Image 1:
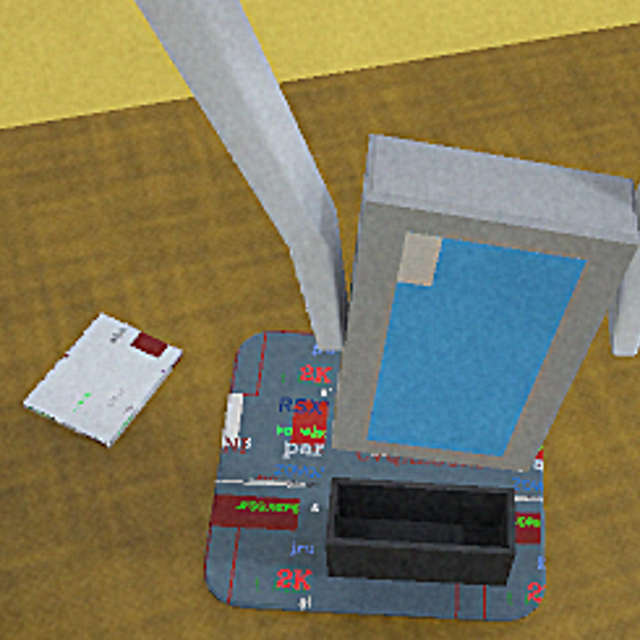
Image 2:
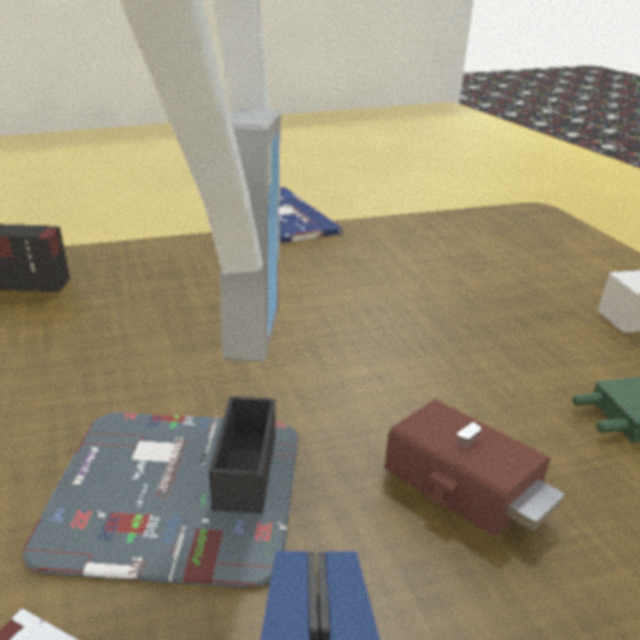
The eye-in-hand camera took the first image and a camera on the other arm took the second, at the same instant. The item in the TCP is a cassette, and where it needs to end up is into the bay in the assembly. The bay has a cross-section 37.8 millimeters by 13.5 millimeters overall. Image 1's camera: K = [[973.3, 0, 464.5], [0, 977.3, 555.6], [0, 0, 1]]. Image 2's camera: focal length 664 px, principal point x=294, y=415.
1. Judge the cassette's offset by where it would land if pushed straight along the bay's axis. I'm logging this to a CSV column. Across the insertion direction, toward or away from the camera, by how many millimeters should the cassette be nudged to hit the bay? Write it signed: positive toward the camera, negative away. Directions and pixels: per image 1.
-3.4
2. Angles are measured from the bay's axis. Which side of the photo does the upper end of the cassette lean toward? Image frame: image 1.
The right.
